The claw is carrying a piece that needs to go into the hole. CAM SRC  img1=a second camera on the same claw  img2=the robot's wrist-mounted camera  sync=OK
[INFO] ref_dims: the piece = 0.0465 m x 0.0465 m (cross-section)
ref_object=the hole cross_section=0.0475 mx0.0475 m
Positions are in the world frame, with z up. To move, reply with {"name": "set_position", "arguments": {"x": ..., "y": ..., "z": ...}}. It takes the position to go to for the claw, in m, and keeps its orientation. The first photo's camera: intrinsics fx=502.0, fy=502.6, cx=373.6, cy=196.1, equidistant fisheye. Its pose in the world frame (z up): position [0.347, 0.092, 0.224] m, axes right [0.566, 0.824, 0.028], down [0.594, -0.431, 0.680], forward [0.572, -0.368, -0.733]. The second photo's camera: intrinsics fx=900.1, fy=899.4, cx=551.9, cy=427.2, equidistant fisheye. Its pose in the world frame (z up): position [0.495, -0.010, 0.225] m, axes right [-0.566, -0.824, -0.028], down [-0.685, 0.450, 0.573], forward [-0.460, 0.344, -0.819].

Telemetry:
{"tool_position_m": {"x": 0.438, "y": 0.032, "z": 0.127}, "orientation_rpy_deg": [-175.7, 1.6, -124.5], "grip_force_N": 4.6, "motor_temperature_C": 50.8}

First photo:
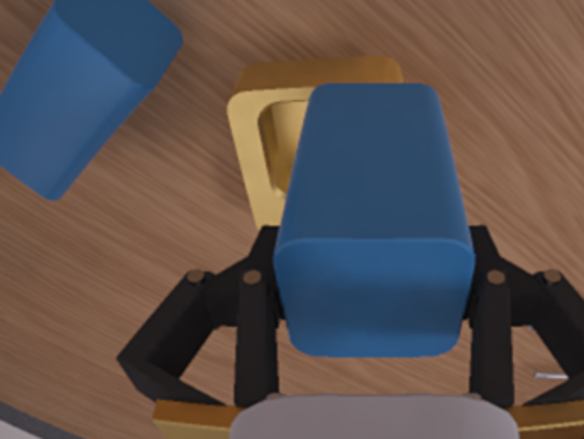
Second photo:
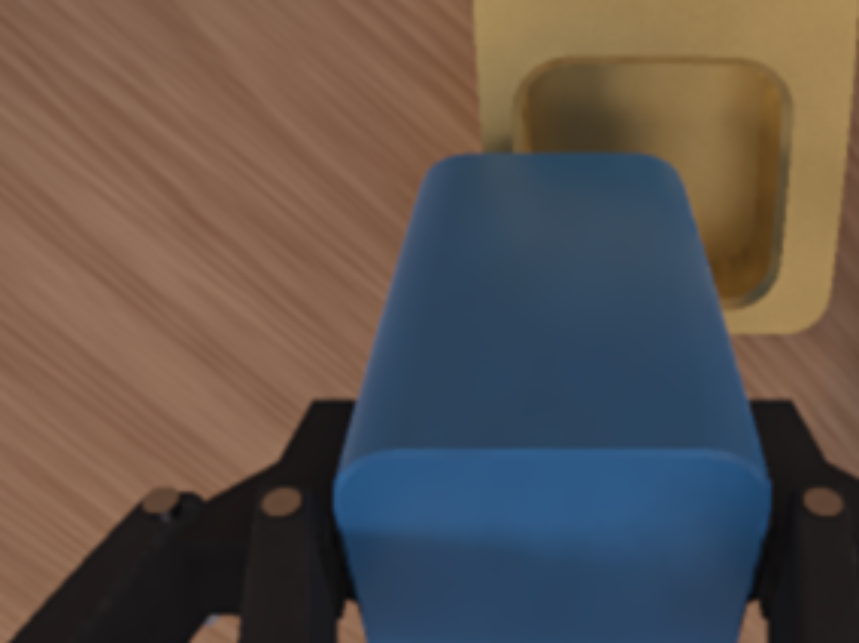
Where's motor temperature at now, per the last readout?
50.8 C
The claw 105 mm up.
{"name": "set_position", "arguments": {"x": 0.438, "y": 0.032, "z": 0.232}}
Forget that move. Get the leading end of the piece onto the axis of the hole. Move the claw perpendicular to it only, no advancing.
{"name": "set_position", "arguments": {"x": 0.438, "y": 0.010, "z": 0.127}}
